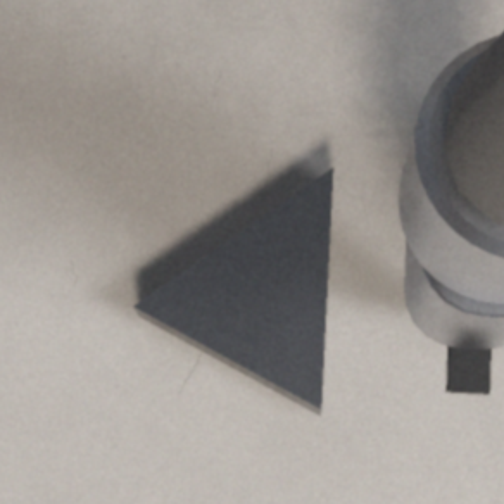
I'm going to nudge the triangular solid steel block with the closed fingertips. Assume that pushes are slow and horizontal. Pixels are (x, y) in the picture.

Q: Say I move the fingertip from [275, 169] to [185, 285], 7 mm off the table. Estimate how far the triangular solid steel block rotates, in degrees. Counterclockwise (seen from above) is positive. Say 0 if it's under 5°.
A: 10
